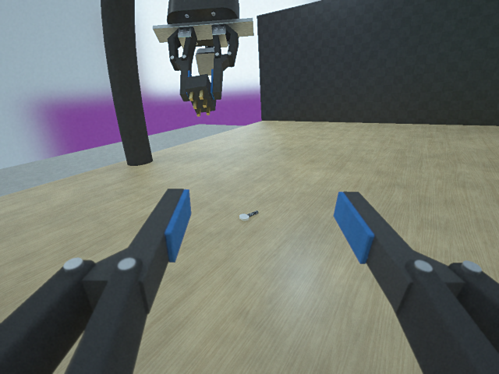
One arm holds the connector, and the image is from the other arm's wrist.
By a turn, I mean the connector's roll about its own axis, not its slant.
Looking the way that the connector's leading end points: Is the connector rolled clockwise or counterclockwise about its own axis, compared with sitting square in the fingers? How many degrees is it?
6° clockwise
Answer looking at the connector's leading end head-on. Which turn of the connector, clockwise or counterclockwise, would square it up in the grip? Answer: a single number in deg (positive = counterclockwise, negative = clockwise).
-6
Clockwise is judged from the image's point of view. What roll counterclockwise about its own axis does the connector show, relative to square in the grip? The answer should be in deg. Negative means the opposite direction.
6
